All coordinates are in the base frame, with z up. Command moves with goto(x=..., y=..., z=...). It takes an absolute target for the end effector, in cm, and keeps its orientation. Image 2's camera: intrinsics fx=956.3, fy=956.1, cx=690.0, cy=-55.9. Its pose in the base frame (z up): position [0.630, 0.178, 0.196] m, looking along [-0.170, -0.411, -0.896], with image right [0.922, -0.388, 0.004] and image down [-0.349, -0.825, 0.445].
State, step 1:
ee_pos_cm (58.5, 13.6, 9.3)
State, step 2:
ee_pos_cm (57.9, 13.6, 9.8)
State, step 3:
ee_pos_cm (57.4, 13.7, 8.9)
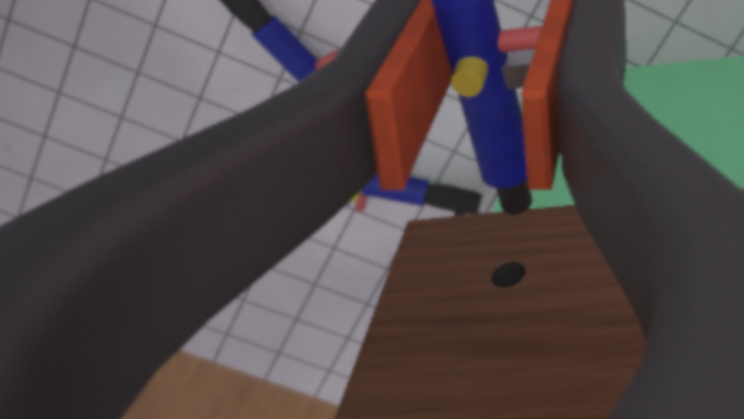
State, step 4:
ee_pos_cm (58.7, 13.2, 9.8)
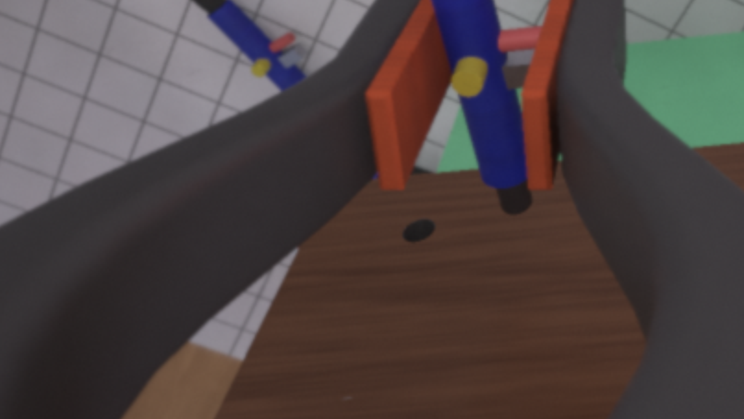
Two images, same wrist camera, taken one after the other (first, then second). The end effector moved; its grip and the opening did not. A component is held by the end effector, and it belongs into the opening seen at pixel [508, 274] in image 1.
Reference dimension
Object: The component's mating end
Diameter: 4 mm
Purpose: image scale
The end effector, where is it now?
(58.7, 13.2, 9.8)

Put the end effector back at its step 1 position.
goto(x=58.5, y=13.6, z=9.3)
